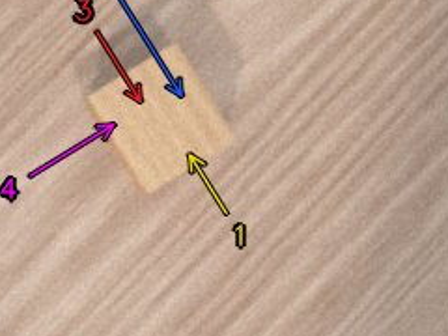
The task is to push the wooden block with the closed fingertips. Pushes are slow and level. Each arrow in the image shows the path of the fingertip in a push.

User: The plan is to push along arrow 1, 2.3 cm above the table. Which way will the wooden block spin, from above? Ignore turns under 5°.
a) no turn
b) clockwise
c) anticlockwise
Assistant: a
